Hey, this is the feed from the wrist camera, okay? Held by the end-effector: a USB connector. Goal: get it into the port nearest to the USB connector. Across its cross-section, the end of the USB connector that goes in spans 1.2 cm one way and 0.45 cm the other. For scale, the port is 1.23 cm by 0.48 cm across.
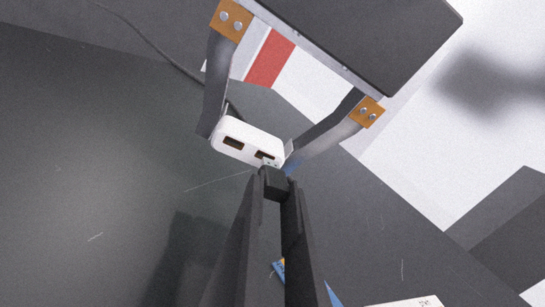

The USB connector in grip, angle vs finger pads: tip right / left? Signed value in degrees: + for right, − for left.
-6
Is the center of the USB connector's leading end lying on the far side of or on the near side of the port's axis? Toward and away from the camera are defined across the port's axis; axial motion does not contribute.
Far side
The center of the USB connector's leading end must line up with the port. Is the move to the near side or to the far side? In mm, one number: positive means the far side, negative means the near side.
-2.0
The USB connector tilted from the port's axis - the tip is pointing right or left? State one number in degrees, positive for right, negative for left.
-4
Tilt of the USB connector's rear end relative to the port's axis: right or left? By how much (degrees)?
Right, 4°
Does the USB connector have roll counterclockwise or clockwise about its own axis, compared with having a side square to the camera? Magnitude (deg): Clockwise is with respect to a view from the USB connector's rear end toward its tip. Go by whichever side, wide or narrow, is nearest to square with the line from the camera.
Clockwise, 36°
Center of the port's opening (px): (264,156)
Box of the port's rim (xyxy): [255, 150, 274, 162]
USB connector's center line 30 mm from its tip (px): (274,192)
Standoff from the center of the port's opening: 3.0 mm
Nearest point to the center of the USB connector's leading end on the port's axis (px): (264,159)
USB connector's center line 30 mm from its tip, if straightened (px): (270,191)
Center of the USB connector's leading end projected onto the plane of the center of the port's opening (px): (269,159)
